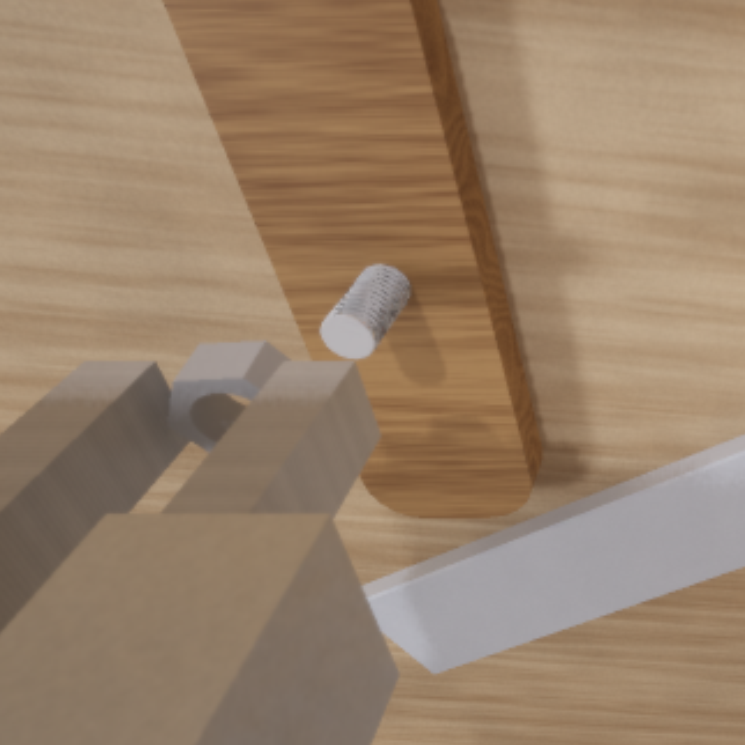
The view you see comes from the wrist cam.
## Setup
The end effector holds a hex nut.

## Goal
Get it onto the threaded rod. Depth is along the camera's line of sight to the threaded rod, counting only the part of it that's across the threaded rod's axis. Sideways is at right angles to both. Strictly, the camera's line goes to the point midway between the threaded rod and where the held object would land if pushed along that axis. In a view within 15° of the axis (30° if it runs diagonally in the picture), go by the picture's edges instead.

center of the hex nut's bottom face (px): (257, 383)
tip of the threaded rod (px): (347, 338)
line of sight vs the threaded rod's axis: 41°
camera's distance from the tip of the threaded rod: 13.7 cm
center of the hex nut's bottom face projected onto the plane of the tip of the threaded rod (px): (333, 291)
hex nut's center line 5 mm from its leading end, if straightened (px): (236, 408)
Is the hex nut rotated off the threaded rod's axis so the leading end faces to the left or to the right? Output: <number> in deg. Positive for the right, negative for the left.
-6
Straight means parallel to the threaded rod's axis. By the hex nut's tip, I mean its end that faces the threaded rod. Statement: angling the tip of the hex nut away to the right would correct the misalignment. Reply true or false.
true
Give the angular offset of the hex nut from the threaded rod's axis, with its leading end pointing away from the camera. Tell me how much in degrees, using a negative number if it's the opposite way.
-1
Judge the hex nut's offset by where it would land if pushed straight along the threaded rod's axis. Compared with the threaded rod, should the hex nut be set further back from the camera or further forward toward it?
Further back
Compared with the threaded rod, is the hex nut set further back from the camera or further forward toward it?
Further forward
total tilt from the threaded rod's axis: 6°
